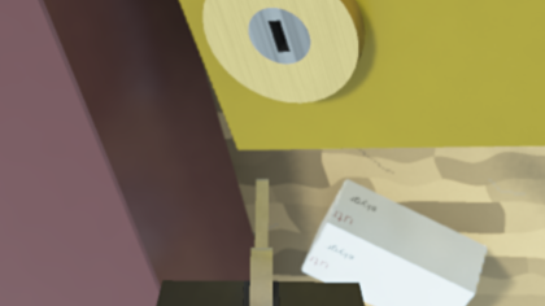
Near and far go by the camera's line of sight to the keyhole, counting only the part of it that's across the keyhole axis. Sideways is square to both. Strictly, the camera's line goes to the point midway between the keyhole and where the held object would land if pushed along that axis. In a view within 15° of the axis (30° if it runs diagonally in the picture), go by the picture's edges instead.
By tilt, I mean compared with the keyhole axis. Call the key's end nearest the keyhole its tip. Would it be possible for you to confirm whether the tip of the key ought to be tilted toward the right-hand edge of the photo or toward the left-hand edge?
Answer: It ought to be tilted toward the right-hand edge.
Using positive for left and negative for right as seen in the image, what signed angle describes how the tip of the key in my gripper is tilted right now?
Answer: 16°
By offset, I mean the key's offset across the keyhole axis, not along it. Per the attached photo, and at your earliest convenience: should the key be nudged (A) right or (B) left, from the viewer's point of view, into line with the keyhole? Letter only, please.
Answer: B
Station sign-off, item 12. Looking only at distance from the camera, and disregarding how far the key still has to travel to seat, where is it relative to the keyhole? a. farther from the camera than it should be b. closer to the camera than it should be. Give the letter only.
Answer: a
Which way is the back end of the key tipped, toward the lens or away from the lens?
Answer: Toward the lens
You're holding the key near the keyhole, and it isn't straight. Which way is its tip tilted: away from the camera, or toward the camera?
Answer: away
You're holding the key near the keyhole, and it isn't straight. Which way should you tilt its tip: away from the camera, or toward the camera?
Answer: toward
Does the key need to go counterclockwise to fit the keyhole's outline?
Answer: Yes
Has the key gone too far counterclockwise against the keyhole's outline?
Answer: No
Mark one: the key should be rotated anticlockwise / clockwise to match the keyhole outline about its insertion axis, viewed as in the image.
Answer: anticlockwise
